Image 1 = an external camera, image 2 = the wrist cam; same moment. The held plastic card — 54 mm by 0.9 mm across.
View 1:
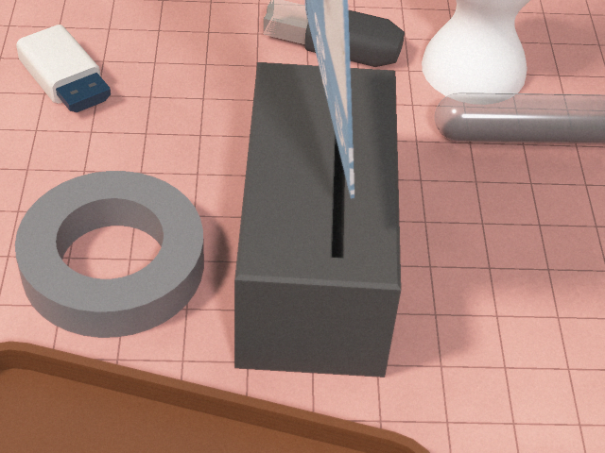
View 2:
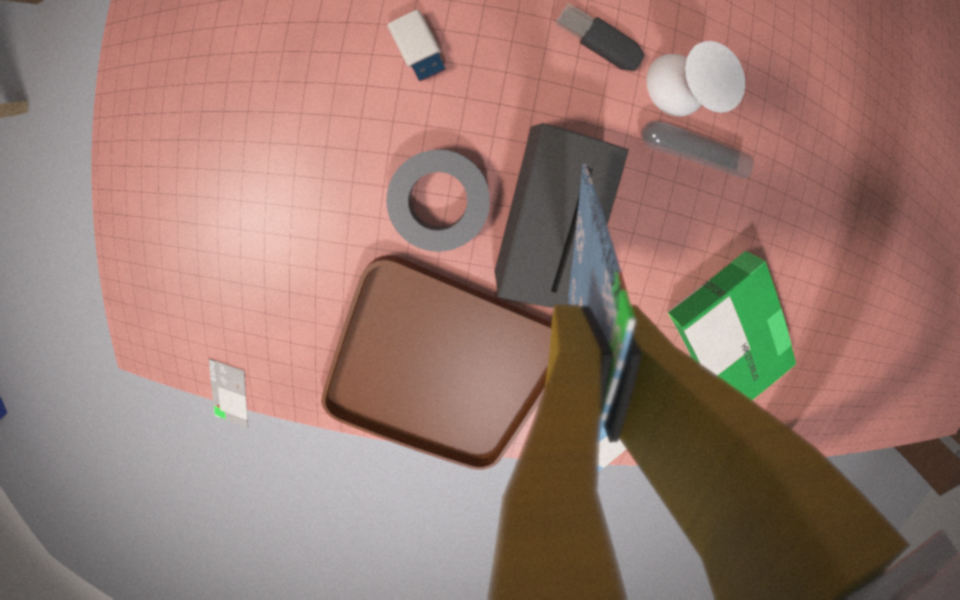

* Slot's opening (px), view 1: [339, 171]
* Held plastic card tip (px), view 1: [328, 100]
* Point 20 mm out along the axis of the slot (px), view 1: [345, 111]
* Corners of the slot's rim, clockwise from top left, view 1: [336, 95], [346, 96], [343, 257], [331, 256]
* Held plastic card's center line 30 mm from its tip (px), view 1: [323, 23]
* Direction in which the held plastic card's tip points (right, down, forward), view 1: [0.06, 0.45, 0.89]
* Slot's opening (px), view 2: [572, 231]
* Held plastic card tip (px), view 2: [577, 233]
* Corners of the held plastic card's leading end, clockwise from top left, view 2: [582, 166], [584, 166], [571, 290], [568, 290]
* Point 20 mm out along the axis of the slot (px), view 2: [584, 243]
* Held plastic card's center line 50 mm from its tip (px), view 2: [589, 316]
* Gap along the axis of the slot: 21 mm
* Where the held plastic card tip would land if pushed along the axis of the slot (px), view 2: [565, 222]
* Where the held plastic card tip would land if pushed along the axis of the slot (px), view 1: [323, 161]
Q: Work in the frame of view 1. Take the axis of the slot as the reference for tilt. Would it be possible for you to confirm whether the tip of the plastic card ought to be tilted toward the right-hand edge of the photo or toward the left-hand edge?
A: It ought to be tilted toward the left-hand edge.
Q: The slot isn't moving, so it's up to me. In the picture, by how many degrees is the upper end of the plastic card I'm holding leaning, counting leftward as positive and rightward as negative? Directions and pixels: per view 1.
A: 5°
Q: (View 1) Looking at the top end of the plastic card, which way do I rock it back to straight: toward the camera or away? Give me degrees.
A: Away from the camera, 15°
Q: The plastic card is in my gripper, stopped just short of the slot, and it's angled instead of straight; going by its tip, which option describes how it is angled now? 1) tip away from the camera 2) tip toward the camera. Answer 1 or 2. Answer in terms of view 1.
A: 1
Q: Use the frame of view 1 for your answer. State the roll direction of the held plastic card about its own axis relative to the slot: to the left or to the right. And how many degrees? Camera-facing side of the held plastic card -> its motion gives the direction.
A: Right, 13°
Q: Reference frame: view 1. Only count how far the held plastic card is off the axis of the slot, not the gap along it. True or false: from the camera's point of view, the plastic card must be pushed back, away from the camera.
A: False
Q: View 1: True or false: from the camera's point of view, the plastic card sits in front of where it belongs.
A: False
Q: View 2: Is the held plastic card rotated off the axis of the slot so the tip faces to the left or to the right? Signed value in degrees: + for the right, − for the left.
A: 9
